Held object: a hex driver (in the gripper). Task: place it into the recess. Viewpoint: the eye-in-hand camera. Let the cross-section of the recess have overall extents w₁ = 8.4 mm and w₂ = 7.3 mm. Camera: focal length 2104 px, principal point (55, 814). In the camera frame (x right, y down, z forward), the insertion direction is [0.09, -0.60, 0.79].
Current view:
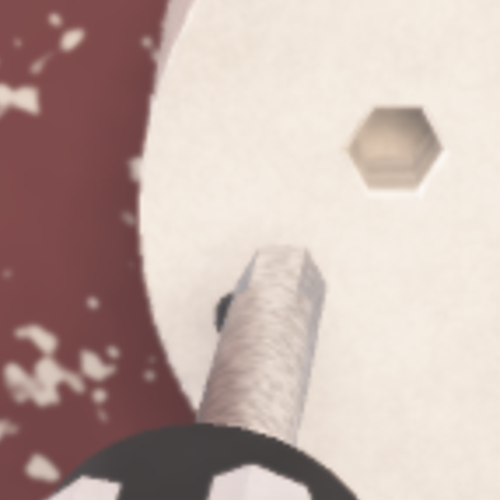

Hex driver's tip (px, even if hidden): (282, 281)
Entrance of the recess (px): (395, 152)
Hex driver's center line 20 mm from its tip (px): (258, 378)
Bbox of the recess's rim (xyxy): [349, 110, 441, 193]
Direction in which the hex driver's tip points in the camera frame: [0.18, -0.57, 0.80]
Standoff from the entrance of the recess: 15.2 mm
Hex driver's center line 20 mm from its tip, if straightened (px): (281, 388)
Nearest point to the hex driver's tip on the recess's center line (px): (402, 218)
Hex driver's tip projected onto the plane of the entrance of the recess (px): (283, 212)
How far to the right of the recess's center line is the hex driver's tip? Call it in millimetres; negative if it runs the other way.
-10.1
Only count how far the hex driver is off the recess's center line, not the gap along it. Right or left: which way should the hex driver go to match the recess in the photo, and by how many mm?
Right, 10.1 mm
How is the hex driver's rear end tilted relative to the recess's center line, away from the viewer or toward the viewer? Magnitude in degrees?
3 degrees toward
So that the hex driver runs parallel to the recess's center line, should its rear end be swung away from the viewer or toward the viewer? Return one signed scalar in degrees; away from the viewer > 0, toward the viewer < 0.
3
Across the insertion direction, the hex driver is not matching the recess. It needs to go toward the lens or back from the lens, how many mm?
Toward the lens, 4.5 mm.
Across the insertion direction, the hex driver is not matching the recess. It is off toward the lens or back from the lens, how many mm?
Back from the lens, 4.5 mm.
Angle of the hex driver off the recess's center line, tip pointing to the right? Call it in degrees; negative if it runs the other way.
5
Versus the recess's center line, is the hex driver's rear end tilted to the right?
No
